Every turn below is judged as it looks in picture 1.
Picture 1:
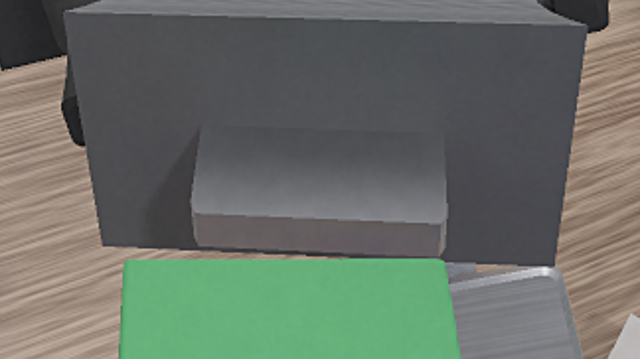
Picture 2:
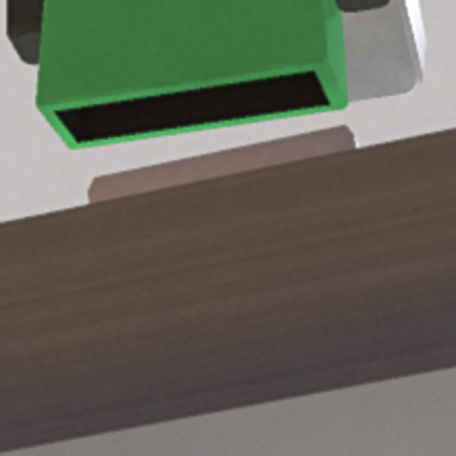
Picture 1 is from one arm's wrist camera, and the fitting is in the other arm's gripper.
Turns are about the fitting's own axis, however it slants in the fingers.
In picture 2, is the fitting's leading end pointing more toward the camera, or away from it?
away
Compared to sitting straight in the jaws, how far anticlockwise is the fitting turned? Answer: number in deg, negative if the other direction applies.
-15.1
